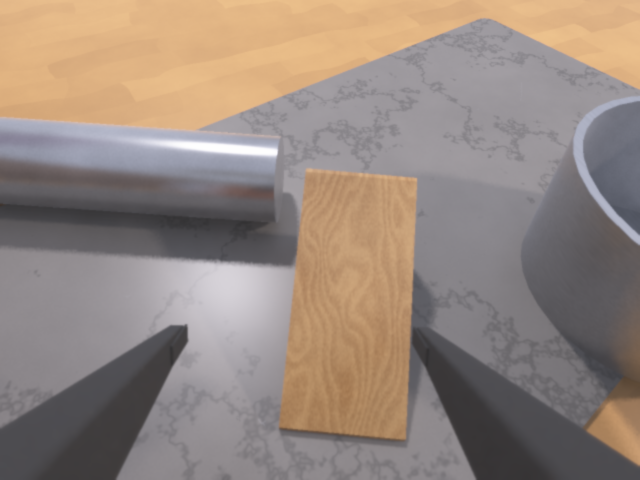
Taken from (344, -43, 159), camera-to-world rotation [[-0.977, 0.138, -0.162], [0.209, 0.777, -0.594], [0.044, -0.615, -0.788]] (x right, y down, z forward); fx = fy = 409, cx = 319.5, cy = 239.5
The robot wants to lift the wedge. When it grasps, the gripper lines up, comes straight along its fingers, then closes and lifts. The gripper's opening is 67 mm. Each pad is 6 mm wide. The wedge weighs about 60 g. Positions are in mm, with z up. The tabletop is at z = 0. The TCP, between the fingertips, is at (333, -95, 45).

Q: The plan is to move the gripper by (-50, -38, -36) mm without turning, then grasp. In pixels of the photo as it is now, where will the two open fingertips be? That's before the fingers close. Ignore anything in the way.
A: (320, 269) and (470, 272)

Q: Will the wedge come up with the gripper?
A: No.
